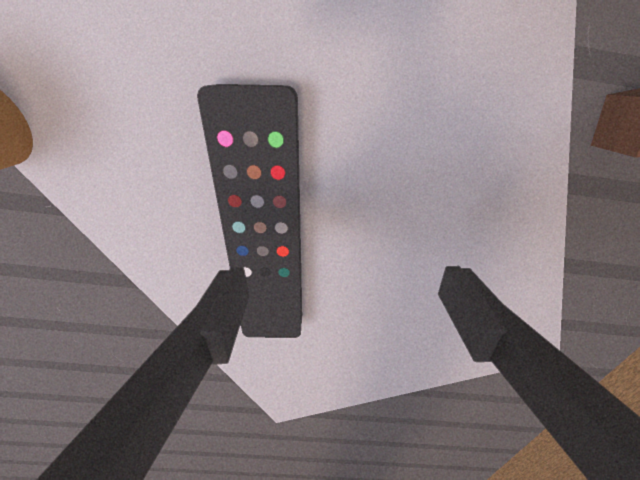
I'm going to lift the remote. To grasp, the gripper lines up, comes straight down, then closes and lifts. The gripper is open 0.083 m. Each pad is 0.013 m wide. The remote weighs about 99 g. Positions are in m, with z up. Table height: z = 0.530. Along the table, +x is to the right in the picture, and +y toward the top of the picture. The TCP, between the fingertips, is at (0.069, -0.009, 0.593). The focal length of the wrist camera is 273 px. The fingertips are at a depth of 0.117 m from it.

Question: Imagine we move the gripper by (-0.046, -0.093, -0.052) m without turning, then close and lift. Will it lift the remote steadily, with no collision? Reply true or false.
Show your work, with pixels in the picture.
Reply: Open fingertips: (219, 331) and (327, 330)
Their height above the table: 0.011 m
Way in: clear.
The fingers overlap it by 0.007 m from their tips.
Width at the pads: 0.043 m
Once gripped, the pads press on it head-on.
Weight: about 99 g
Center of mass: (264, 237), 0.080 m horizontally from the middle of where it's gripped
The pads can hold that.
Answer: true
